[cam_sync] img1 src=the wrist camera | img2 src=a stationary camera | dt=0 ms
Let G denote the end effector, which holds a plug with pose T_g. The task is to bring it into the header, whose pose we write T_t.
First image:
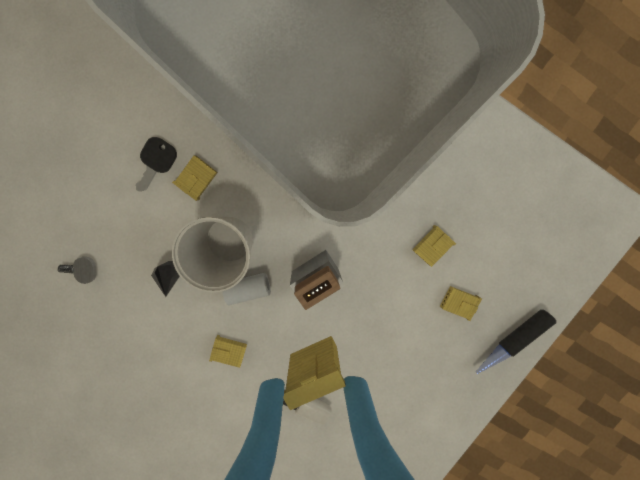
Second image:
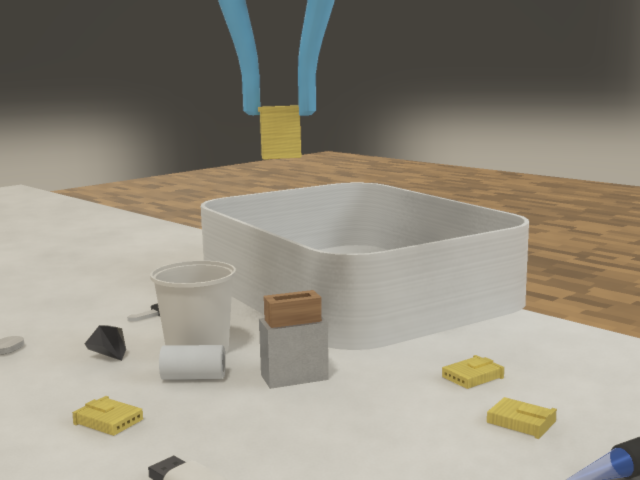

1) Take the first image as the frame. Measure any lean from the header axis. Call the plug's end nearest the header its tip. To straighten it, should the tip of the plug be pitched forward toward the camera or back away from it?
The tip should be pitched forward toward the camera.
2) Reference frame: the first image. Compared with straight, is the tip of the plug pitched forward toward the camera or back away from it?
The tip is pitched back away from the camera.
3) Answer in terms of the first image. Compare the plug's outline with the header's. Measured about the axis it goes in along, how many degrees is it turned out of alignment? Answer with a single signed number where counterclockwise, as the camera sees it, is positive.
-7 degrees
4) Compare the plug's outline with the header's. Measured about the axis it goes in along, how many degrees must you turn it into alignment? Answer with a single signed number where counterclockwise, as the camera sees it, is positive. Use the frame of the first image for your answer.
+7 degrees
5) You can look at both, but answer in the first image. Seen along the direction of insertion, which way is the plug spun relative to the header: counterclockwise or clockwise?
It's spun clockwise.
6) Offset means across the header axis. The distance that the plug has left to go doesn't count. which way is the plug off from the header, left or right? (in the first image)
left
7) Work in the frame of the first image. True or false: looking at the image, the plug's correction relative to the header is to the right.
True
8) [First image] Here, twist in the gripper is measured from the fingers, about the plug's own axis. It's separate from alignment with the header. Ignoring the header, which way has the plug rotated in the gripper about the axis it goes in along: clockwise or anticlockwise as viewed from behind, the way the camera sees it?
anticlockwise
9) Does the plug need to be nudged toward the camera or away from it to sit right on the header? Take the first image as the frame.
Away from it
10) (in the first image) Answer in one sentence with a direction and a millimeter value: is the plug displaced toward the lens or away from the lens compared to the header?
It is displaced 2 mm toward the lens.
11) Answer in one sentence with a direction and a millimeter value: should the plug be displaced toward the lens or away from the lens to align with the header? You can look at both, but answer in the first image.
It should be displaced 2 mm away from the lens.
